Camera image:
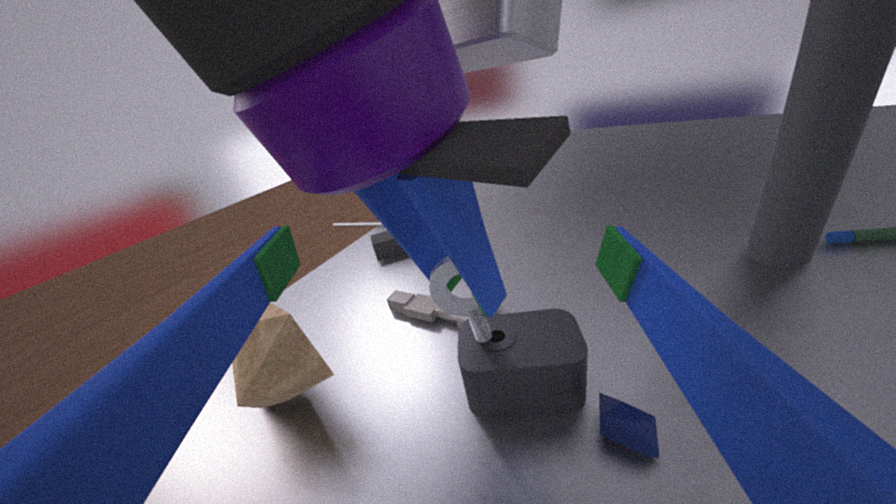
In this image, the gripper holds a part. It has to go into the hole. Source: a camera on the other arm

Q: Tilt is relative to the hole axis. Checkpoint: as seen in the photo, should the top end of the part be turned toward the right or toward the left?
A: right
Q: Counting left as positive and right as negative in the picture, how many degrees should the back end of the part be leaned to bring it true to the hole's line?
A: -7°
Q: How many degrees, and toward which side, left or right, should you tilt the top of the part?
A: 7 degrees, right
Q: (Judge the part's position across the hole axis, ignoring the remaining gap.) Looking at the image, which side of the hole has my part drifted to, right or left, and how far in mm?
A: Left, 7.6 mm
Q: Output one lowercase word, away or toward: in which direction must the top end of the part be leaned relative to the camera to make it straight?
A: away
